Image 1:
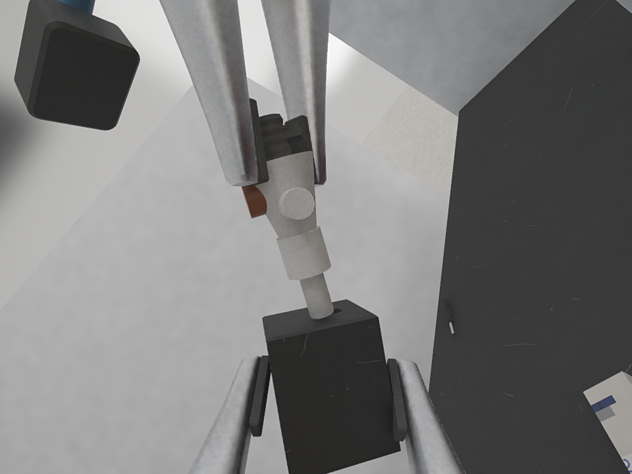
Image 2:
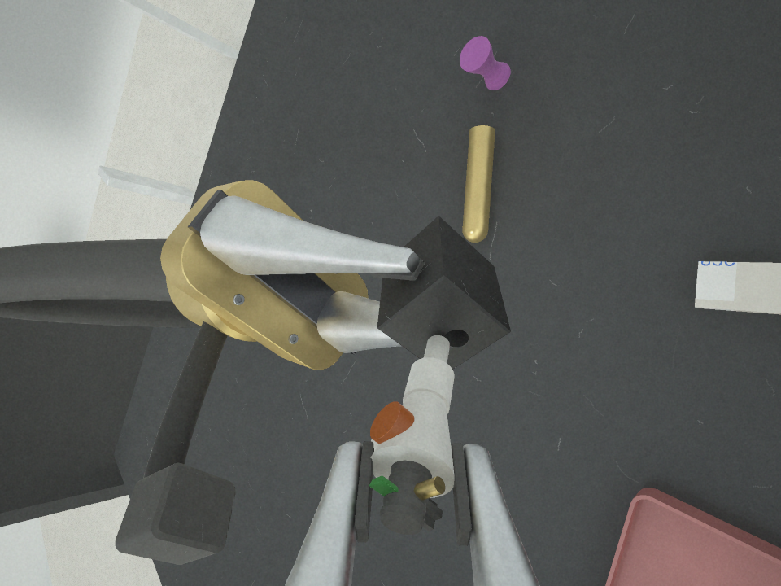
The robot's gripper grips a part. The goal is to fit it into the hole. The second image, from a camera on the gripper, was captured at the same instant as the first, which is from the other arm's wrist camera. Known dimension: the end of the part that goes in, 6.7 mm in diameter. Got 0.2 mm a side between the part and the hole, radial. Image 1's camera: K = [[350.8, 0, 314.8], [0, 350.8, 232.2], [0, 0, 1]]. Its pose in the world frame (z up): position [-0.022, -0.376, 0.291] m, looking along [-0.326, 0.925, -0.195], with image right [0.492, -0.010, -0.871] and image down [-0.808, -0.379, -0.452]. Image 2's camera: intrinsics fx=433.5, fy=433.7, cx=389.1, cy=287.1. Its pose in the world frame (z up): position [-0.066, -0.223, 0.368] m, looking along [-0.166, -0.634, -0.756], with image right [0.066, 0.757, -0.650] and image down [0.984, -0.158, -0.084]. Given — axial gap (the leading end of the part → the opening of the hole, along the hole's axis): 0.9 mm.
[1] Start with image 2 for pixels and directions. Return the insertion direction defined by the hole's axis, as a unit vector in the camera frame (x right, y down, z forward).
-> [0.05, -0.59, 0.80]
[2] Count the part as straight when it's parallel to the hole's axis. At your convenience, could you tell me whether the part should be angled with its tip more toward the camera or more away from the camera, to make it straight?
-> Toward
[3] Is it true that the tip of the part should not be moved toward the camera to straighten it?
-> No
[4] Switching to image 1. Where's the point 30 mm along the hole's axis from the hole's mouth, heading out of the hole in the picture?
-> (312, 208)
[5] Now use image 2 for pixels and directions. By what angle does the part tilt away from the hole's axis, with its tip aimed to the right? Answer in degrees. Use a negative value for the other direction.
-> 10
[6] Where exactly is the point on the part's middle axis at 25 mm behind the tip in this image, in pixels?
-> (424, 410)
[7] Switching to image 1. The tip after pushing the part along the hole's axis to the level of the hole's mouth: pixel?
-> (322, 316)
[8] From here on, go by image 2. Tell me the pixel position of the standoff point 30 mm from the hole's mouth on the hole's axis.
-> (465, 425)
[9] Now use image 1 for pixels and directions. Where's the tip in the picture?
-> (322, 313)
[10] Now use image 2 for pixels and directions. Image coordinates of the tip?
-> (438, 343)
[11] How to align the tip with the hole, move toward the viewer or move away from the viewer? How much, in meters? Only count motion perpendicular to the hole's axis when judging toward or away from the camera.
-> 0.000 m
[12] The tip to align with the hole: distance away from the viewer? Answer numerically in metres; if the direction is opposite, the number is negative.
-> 0.000
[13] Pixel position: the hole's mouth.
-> (456, 339)
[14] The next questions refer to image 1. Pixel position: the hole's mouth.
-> (329, 311)
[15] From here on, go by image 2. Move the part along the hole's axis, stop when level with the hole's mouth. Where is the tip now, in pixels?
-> (438, 341)
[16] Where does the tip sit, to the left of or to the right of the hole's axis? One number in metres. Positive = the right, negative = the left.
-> -0.005
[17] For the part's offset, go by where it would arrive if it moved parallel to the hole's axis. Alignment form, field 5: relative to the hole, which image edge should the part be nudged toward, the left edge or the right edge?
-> Right edge
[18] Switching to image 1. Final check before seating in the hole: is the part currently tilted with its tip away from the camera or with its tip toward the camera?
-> It is tilted with its tip 8° away from the camera.
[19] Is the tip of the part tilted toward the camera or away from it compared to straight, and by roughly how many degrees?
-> Away from the camera, 8°
